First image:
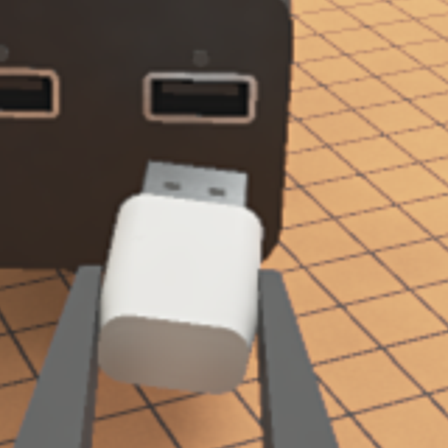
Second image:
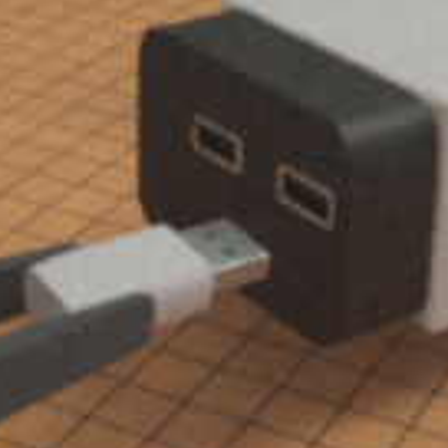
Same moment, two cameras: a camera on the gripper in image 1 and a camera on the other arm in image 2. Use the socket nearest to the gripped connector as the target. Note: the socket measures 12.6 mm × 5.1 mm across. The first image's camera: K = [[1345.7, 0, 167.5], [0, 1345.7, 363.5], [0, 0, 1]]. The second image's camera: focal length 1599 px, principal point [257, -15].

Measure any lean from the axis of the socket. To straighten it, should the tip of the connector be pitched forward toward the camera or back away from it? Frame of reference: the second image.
The tip should be pitched back away from the camera.
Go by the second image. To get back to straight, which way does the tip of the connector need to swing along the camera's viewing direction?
Away from the camera
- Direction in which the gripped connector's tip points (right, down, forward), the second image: [0.81, -0.17, 0.56]
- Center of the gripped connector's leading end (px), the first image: [195, 183]
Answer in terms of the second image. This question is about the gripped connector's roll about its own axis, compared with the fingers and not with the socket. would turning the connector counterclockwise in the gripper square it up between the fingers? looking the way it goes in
yes
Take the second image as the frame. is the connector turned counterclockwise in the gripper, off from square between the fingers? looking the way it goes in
no
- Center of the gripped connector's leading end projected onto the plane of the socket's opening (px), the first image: [198, 140]
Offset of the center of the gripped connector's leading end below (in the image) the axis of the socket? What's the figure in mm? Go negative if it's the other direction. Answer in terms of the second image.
4.8
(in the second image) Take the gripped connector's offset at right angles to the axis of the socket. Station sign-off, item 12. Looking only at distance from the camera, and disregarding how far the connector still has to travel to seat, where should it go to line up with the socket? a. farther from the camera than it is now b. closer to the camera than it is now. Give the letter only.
b
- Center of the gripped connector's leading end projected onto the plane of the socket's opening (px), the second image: [303, 227]
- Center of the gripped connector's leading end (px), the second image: [247, 246]
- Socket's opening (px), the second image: [305, 196]
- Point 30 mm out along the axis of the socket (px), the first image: [192, 215]
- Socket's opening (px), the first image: [199, 98]
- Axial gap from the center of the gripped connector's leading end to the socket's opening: 11.7 mm
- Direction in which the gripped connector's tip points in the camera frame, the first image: [0.08, -0.58, 0.81]
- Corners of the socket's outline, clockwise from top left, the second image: [282, 168], [330, 196], [328, 225], [280, 195]
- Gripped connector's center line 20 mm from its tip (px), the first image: [184, 269]
